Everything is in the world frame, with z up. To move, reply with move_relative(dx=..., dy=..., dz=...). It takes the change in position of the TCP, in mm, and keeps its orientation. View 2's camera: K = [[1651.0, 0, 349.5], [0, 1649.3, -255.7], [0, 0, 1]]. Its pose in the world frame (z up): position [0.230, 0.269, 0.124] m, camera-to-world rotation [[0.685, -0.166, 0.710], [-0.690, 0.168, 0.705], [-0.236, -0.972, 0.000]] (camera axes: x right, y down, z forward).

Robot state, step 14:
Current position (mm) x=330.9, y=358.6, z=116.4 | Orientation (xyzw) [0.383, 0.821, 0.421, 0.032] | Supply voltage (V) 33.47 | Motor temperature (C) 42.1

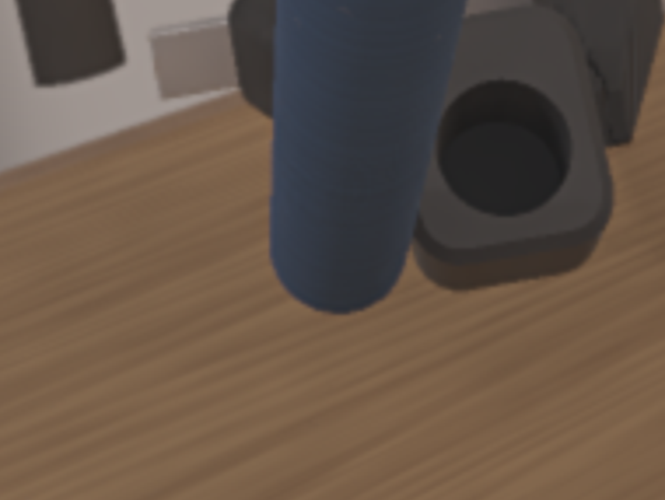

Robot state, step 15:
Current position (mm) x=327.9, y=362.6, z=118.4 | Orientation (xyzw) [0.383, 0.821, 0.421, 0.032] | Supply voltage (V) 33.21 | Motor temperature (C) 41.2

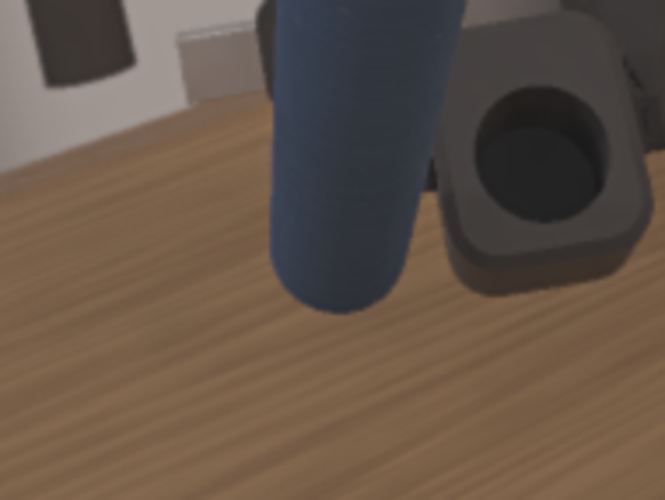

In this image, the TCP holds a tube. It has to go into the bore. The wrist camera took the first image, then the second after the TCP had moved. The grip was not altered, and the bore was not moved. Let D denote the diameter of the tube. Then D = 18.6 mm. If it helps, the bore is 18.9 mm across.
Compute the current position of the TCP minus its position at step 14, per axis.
x=-3.0, y=4.0, z=2.0
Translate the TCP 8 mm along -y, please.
move_relative(dx=0.0, dy=-8.0, dz=0.0)
